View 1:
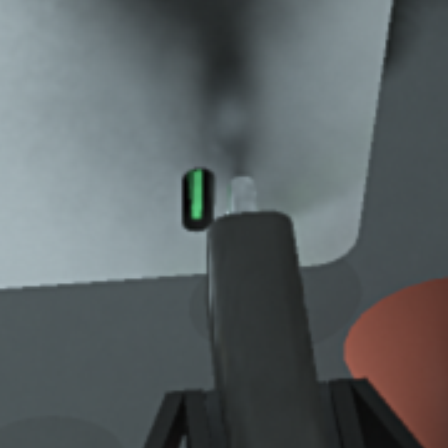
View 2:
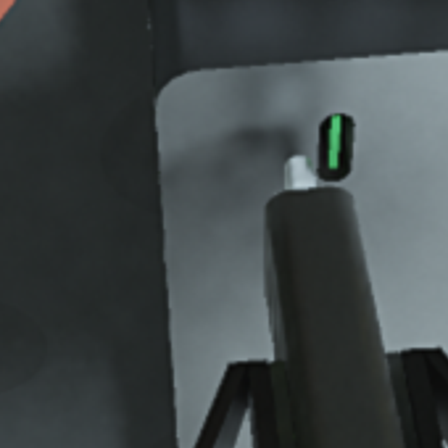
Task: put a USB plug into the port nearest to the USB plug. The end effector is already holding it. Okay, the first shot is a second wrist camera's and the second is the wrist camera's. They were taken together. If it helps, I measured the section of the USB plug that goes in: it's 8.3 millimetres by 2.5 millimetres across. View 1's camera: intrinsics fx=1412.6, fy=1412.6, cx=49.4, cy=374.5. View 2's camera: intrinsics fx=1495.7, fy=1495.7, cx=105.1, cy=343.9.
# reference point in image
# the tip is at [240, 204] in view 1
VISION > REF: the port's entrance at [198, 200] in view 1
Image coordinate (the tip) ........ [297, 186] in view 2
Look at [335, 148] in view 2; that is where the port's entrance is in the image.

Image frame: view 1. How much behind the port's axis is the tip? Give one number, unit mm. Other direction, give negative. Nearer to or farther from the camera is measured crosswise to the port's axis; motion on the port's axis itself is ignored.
-1
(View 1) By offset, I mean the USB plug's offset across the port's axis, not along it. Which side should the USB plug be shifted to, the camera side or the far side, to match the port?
The far side, 1 mm.
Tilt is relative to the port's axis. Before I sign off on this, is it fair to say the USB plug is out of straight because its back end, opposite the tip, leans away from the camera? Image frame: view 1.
Yes
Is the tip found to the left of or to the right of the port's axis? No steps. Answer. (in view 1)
right
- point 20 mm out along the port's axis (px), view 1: [219, 362]
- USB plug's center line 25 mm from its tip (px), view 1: [268, 422]
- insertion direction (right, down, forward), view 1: [-0.03, -0.80, 0.60]
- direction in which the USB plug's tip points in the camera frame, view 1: [-0.02, -0.82, 0.57]
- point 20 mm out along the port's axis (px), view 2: [365, 319]
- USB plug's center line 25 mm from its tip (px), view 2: [334, 403]
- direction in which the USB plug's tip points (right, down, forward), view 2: [-0.04, -0.77, 0.63]
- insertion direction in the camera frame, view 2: [-0.03, -0.80, 0.60]
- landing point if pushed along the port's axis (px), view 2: [294, 166]
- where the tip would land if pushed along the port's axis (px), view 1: [237, 184]
